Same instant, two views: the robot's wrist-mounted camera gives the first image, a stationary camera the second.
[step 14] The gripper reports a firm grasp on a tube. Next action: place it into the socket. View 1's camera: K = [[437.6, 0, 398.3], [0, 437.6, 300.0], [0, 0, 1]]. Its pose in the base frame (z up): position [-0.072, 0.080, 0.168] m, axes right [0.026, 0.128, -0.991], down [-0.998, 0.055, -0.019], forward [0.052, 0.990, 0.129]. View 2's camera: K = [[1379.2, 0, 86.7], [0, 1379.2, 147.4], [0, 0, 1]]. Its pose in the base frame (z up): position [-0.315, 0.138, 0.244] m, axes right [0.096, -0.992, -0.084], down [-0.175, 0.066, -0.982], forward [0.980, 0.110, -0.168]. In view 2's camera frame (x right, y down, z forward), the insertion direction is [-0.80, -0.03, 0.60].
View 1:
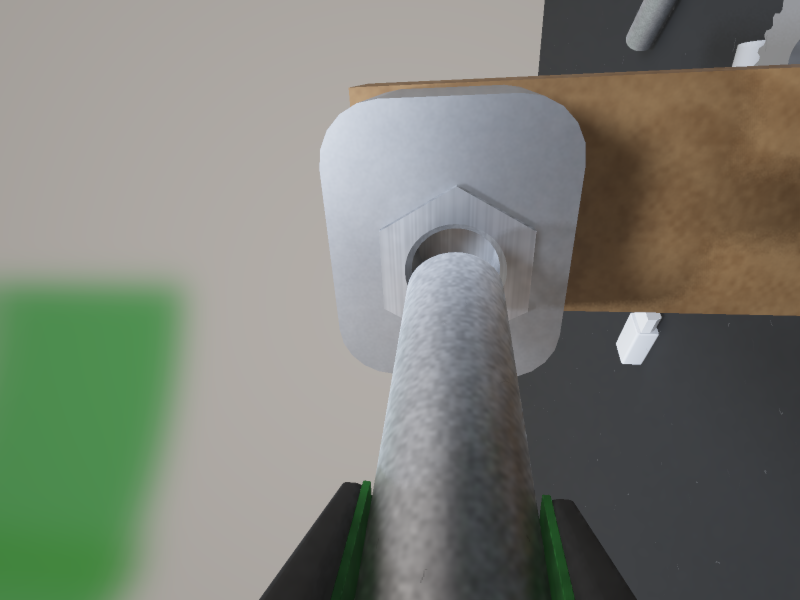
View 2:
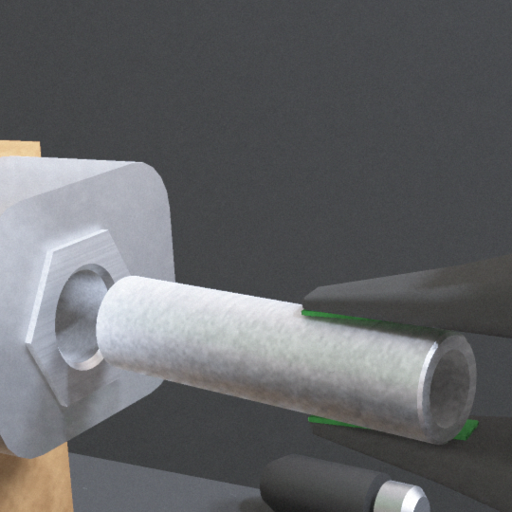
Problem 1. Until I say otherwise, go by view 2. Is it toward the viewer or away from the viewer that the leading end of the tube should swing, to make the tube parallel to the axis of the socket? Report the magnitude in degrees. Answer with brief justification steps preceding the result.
If it were straight, the tube would be seen about 55° from end-on
It's seen about 49° from end-on
Its rear end leans 55 - 49 = 6° toward the viewer, so its leading end points away from the viewer
So: toward, 6°

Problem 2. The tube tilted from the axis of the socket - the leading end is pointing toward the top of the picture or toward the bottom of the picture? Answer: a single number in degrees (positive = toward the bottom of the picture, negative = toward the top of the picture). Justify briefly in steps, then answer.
Leading end at (128, 322)
50 mm back along its center line: (356, 369)
If it were straight, that would be at (374, 355)
The difference has a component of 15.7 px toward the bottom of the picture
At about 6.15 px/mm, that's 15.7 / 6.15 = 2.6 mm
Its rear end leans asin(2.6 / 50) = 3° that way, so its leading end points toward the top of the picture
So: -3
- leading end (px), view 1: (454, 294)
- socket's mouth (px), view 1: (455, 272)
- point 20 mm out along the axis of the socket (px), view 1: (453, 324)
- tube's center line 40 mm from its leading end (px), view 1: (452, 501)
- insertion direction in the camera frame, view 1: [0.12, -0.47, 0.87]
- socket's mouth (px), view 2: (88, 316)
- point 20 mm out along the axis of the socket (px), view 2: (175, 328)
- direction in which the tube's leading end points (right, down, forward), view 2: [-0.72, -0.06, 0.69]
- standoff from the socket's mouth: 9.5 mm
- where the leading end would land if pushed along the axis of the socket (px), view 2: (88, 317)
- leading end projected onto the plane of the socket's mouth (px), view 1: (455, 272)

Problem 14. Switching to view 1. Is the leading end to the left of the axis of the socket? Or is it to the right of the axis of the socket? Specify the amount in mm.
0.0 mm

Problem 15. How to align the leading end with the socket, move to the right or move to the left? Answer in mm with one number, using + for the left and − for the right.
0.0
